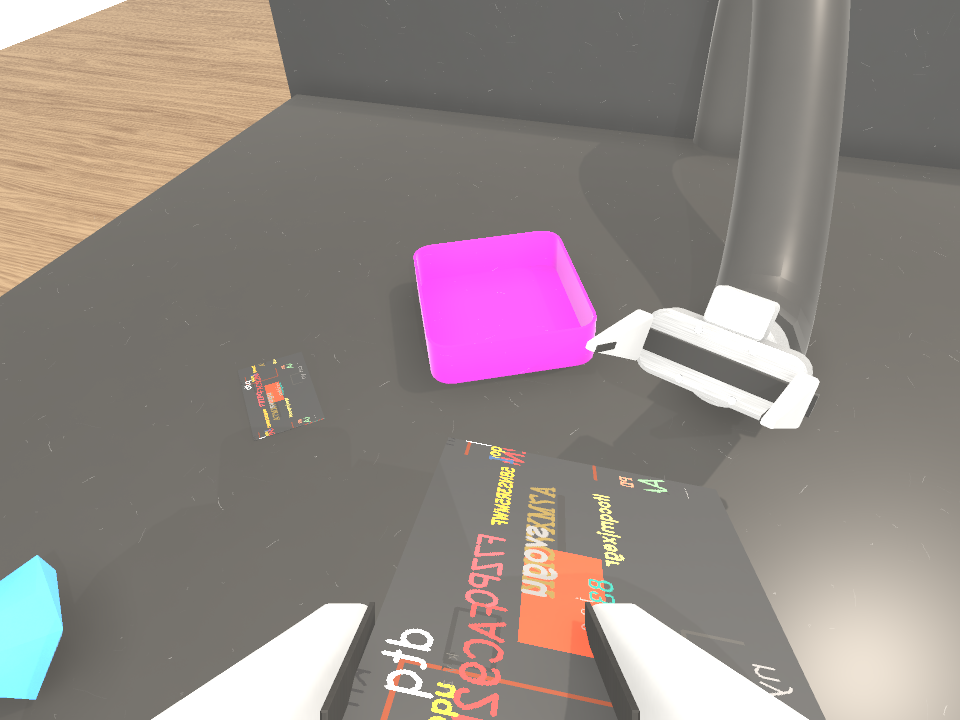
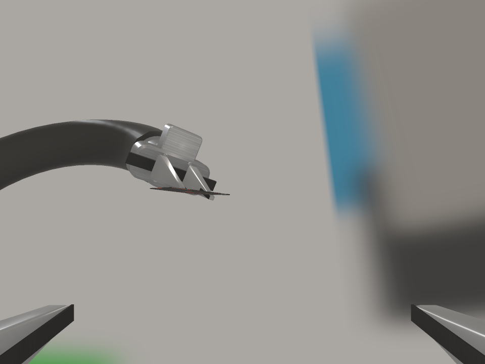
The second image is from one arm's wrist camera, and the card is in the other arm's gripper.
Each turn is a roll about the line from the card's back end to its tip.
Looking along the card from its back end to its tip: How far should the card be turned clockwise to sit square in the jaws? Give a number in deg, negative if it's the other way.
-9
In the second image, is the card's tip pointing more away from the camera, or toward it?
toward
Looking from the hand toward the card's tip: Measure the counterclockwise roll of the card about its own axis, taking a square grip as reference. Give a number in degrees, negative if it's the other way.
-9
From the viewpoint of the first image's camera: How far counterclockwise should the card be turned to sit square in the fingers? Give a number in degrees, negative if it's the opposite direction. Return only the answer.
9
